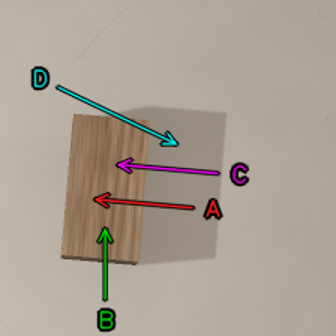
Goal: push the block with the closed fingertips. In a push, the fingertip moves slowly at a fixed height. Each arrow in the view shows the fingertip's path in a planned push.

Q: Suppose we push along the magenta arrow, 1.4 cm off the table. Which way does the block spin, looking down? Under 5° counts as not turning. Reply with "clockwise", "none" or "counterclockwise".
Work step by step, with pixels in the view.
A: The push goes from (218, 173) to (118, 164).
In the view, it goes mostly left.
The center of mass is at (105, 190).
The push's line passes above the center of mass.
Pushing left, above the center of mass, turns it counterclockwise.
Answer: counterclockwise
